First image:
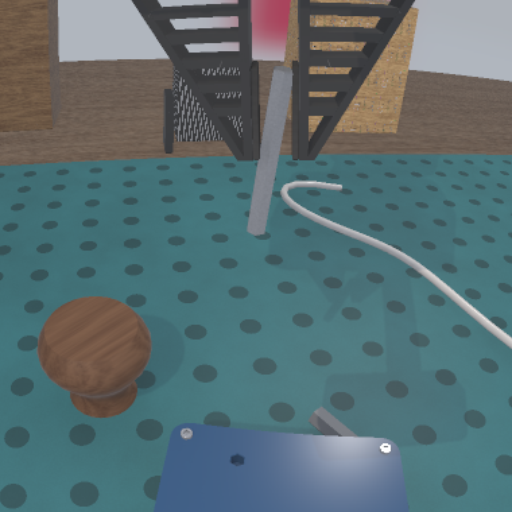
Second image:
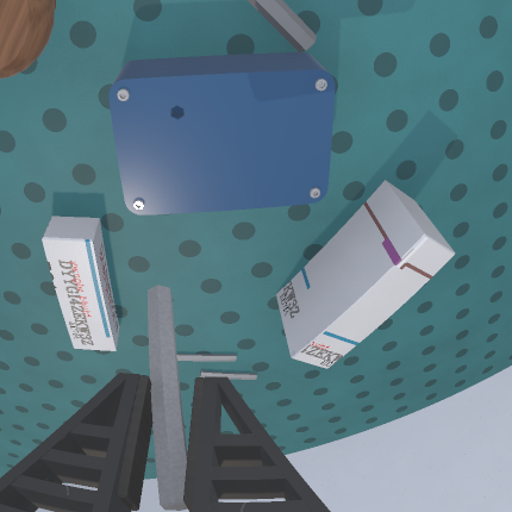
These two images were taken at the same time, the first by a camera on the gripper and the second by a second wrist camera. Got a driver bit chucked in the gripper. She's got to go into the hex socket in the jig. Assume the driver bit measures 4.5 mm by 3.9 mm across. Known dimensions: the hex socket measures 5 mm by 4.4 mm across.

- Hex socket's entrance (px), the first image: [237, 459]
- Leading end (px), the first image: [255, 230]
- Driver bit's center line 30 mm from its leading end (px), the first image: [277, 105]
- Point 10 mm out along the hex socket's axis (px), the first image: [238, 443]
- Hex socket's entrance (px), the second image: [177, 112]
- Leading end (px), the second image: [159, 292]
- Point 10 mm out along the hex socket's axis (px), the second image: [176, 123]
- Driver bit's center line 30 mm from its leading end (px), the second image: [171, 456]
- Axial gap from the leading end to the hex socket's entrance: 89.3 mm
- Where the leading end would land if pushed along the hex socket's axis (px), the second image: [176, 106]
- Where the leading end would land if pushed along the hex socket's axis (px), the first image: [237, 454]

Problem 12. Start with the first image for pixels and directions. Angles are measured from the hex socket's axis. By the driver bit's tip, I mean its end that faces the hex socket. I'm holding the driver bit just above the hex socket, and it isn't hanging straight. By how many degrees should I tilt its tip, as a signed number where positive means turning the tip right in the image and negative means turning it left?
4°

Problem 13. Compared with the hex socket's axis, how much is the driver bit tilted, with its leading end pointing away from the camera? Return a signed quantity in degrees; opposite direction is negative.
4

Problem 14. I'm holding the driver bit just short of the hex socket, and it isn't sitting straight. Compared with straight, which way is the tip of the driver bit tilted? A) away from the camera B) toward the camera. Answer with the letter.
A
